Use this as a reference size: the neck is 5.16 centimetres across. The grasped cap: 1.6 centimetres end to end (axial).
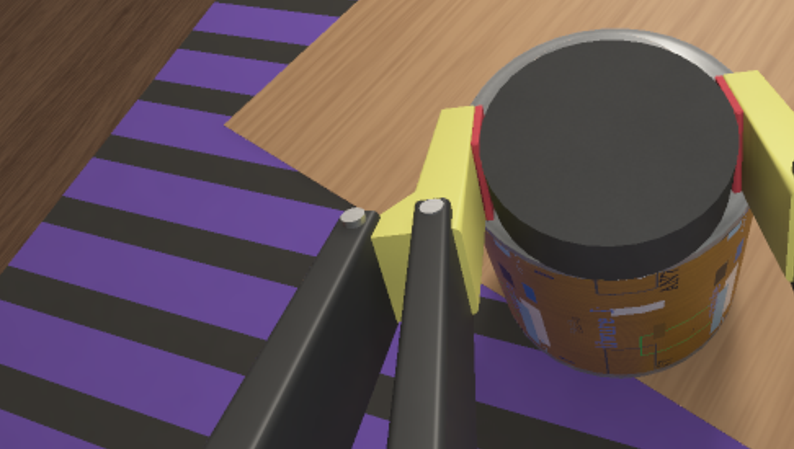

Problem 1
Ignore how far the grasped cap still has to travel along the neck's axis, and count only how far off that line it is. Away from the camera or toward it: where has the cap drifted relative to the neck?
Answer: Toward it
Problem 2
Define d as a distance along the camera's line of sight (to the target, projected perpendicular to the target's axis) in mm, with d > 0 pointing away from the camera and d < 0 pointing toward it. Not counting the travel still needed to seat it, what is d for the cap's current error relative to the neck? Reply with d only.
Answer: -26.9
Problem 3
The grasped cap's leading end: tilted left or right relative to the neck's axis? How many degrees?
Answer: 1.1° left
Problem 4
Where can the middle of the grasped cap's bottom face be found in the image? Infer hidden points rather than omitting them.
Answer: (607, 171)
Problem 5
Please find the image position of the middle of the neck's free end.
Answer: (602, 100)
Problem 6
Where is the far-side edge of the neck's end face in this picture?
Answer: (597, 34)
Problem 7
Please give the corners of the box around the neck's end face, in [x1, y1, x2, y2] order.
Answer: [510, 33, 698, 177]
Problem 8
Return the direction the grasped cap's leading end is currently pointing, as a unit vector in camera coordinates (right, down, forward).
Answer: [0.13, 0.60, 0.79]
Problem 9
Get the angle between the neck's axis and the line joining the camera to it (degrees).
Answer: 40.0
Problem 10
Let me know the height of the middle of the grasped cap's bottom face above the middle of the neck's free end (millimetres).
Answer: 5.7
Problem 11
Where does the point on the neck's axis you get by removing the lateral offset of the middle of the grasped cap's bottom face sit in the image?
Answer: (601, 86)
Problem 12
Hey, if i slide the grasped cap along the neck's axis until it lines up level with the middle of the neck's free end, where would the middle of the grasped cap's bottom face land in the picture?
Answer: (608, 185)
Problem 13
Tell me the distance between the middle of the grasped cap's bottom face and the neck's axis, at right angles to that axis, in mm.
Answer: 26.9
